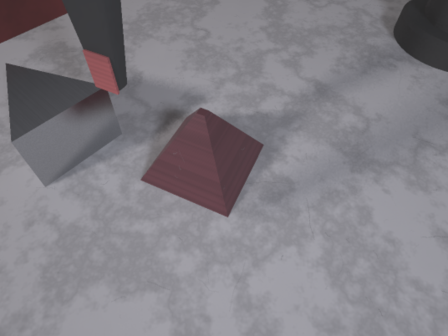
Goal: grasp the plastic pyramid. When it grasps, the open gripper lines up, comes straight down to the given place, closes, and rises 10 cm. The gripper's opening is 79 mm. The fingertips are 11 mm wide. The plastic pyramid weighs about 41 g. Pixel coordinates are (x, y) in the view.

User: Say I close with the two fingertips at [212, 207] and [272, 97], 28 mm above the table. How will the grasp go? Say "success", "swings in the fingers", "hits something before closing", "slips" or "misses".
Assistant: misses
